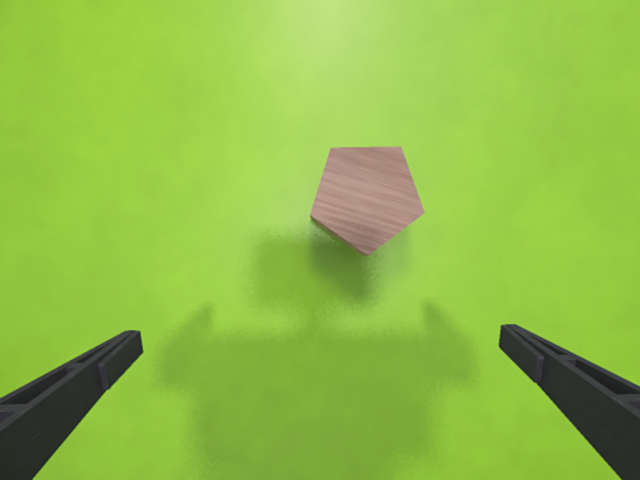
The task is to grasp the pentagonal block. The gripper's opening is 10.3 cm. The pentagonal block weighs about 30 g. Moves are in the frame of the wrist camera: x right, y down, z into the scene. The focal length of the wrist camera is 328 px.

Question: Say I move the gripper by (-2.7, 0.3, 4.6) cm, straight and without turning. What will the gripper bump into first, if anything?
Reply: Nothing

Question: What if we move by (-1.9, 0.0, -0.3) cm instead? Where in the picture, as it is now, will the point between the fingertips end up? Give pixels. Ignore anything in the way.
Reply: (252, 341)

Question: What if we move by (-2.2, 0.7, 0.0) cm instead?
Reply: (245, 363)

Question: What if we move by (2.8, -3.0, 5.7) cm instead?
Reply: (380, 237)

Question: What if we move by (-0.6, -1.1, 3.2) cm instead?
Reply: (305, 283)
